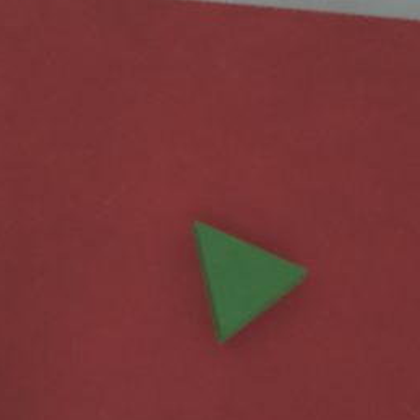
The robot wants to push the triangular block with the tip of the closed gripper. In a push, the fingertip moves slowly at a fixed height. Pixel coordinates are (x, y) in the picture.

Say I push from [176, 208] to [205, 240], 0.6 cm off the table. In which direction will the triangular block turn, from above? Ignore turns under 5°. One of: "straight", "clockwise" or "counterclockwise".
straight
